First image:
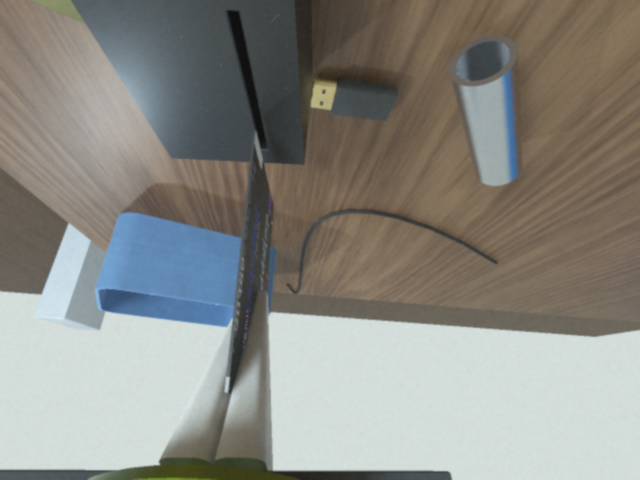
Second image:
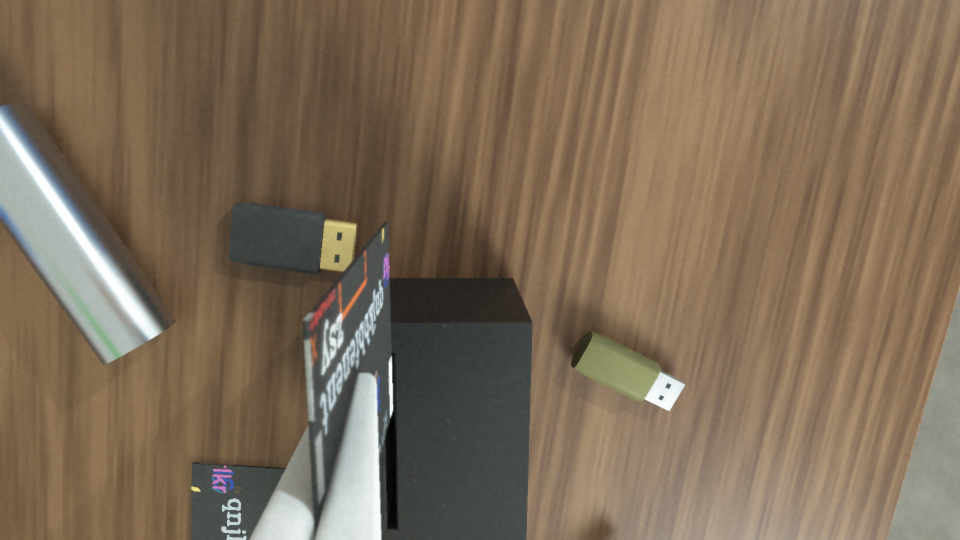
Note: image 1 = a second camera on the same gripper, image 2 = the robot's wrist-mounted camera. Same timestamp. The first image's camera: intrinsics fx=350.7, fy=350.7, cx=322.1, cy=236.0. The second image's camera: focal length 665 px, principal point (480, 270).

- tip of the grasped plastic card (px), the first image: (265, 173)
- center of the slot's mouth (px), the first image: (251, 96)
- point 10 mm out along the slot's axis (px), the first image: (247, 120)
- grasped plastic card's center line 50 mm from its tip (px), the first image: (255, 287)
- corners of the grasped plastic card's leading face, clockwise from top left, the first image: (254, 132), (256, 132), (273, 203), (271, 203)
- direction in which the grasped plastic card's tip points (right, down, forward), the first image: [0.00, -0.91, 0.42]
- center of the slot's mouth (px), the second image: (390, 444)
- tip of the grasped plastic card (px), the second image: (389, 318)
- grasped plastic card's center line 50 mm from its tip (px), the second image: (357, 393)
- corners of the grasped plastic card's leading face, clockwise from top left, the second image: (385, 226), (388, 226), (392, 404), (389, 404)
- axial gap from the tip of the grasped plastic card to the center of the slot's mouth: 3.8 mm
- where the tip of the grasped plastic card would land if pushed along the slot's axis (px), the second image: (390, 314)
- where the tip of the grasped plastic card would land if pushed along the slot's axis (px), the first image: (266, 166)

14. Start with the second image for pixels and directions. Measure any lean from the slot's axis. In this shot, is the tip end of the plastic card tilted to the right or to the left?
It's tilted to the right.

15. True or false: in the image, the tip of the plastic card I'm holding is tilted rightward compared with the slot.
True

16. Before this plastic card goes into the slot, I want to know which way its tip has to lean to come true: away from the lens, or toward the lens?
Away from the lens

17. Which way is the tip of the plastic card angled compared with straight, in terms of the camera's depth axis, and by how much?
Toward the camera, 2°

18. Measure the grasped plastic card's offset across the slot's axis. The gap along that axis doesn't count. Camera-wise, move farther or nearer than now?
Farther

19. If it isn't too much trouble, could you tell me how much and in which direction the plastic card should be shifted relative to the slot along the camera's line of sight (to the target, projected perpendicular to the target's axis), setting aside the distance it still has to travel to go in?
38.7 mm away from the camera

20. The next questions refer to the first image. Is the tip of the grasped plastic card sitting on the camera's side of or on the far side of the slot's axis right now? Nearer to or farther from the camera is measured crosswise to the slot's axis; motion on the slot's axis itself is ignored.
far side

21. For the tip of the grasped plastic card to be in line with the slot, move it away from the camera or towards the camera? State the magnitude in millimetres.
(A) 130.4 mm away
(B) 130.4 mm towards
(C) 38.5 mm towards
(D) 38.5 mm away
C
